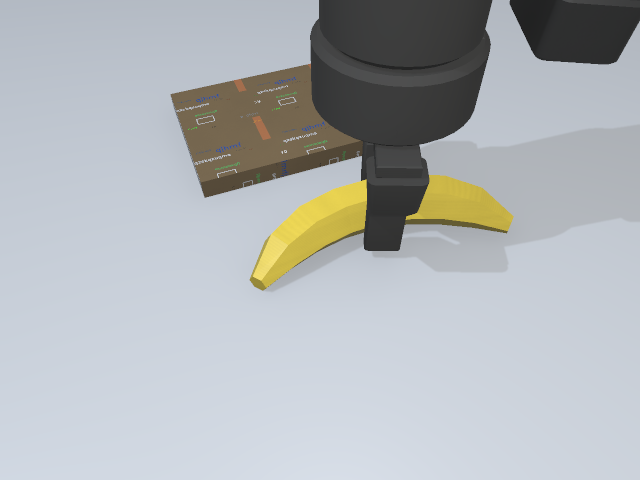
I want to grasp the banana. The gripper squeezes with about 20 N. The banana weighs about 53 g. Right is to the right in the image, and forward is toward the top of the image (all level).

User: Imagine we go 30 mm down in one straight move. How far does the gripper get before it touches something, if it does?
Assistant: About 7 mm
